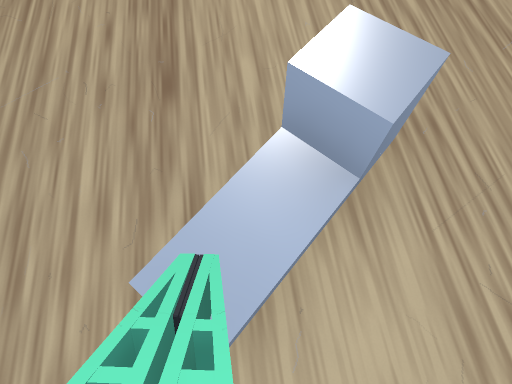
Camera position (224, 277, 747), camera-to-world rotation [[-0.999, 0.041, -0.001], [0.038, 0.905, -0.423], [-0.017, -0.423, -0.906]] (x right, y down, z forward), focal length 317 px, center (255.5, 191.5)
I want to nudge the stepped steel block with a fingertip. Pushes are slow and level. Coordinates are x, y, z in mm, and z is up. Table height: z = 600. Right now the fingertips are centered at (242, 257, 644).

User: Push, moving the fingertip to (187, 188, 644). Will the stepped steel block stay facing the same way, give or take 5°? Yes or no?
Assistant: Yes

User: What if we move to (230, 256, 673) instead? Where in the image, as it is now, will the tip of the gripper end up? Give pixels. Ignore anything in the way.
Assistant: (232, 241)

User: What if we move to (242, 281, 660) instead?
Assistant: (186, 359)

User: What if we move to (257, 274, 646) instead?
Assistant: (146, 332)

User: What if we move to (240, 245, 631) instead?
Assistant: (213, 247)
